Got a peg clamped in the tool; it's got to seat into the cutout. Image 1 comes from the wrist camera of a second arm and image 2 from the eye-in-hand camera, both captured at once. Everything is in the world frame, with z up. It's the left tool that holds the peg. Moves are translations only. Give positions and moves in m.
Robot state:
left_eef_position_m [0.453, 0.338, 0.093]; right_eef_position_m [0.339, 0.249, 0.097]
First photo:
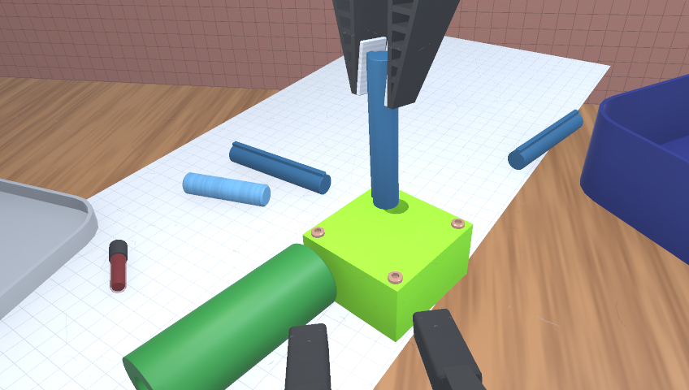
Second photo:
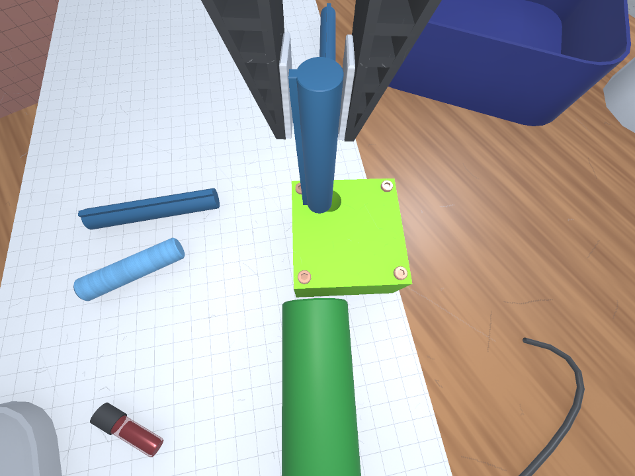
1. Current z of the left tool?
0.093
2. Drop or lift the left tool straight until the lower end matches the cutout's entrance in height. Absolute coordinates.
[0.453, 0.338, 0.092]
